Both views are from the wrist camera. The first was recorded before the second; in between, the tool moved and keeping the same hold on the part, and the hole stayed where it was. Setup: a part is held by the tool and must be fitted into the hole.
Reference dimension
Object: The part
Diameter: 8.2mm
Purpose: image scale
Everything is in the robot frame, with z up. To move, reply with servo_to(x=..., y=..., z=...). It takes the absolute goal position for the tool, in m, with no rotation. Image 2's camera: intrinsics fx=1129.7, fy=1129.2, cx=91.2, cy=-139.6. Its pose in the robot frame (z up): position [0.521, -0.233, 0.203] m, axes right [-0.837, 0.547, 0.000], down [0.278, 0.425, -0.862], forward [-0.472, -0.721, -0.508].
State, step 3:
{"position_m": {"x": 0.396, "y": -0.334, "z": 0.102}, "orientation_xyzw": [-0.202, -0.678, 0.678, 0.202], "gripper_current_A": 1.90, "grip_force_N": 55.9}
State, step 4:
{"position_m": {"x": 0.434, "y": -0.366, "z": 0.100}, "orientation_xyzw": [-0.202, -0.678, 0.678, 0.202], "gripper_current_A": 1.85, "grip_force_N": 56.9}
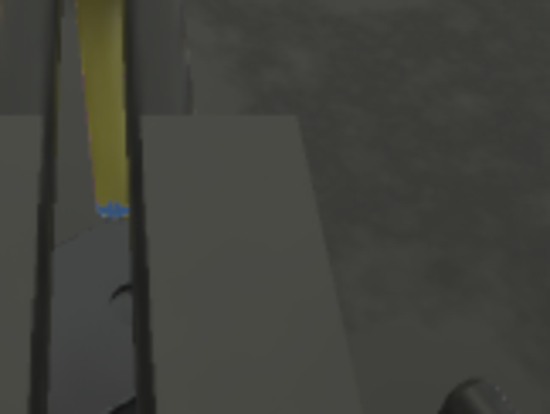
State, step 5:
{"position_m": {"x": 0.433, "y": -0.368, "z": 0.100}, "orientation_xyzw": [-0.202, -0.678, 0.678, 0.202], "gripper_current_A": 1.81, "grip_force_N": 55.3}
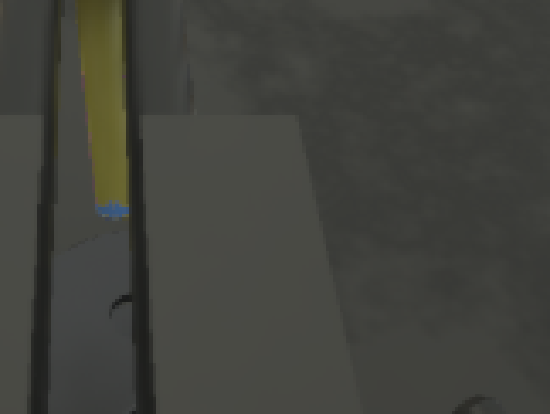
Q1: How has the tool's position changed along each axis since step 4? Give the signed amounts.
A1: {"x": -0.001, "y": -0.002, "z": 0.000}

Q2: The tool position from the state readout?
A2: {"x": 0.433, "y": -0.368, "z": 0.100}

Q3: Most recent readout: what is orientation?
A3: [-0.202, -0.678, 0.678, 0.202]

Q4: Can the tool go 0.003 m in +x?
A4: servo_to(x=0.436, y=-0.368, z=0.100)

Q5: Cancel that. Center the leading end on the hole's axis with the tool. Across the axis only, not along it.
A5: servo_to(x=0.430, y=-0.366, z=0.100)
